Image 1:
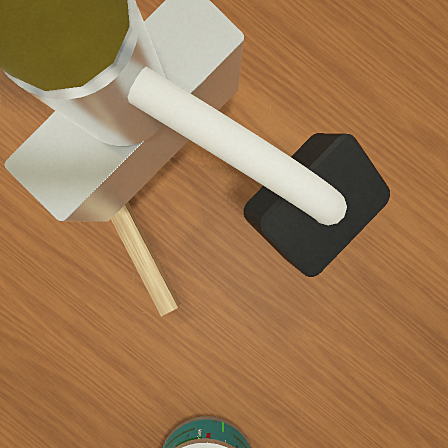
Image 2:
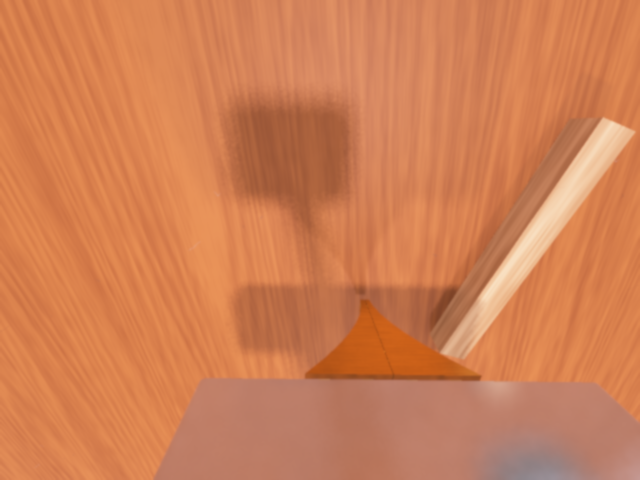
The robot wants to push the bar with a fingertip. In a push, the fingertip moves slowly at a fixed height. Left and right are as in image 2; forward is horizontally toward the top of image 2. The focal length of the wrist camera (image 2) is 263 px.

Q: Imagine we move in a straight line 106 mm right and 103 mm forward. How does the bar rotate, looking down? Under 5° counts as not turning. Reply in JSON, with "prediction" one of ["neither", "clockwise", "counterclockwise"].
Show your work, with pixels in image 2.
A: The push goes from (363, 304) to (629, 105).
In image 2, it goes mostly right.
The center of mass is at (509, 255).
The push's line passes above the center of mass.
Pushing right, above the center of mass, turns it clockwise.
Answer: {"prediction": "clockwise"}
